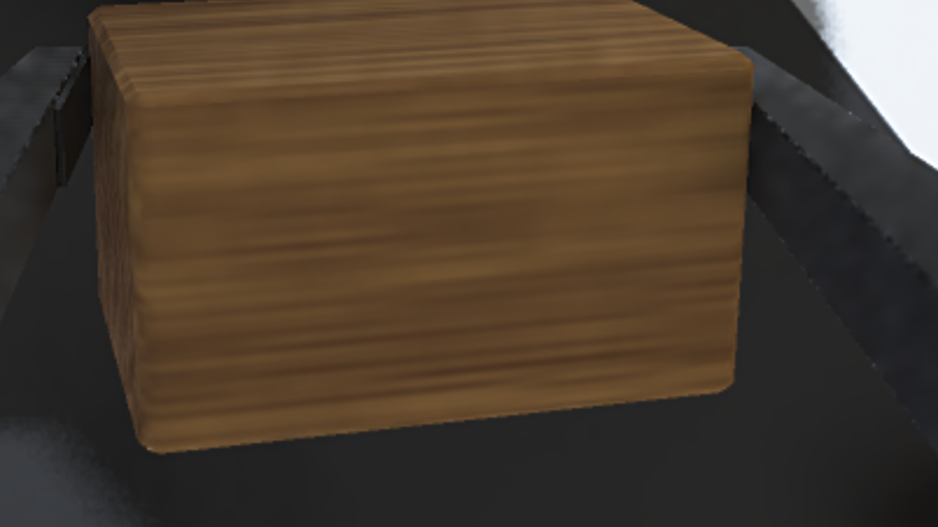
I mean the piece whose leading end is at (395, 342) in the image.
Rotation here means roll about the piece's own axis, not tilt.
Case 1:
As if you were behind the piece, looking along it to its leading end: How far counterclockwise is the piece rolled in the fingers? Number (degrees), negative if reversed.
13
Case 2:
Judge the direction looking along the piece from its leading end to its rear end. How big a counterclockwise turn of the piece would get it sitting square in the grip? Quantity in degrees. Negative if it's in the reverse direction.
13
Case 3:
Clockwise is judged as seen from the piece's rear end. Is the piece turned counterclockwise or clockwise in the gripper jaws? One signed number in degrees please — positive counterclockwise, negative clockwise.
13
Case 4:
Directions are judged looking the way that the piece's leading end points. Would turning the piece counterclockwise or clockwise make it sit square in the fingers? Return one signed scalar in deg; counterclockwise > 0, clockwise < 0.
-13
